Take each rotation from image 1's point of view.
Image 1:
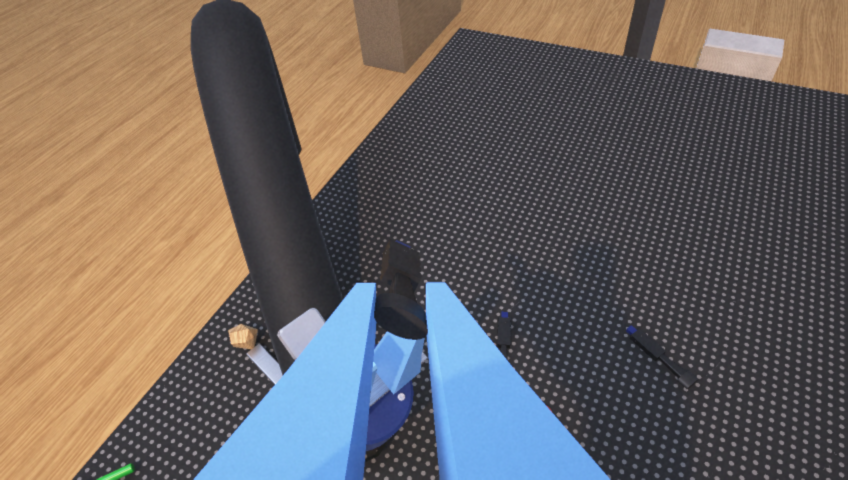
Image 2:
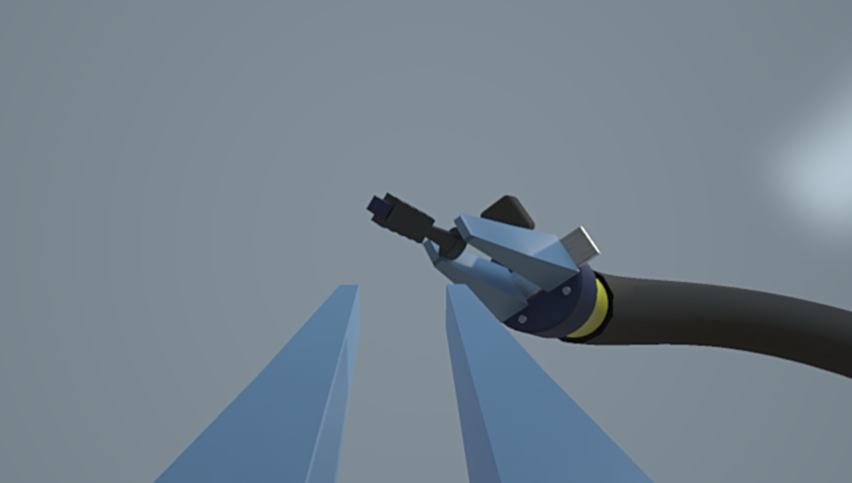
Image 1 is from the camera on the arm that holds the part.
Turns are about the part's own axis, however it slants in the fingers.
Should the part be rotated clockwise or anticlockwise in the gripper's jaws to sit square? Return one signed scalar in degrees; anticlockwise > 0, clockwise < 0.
25
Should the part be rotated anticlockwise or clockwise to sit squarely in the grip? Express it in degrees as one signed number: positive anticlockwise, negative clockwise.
25
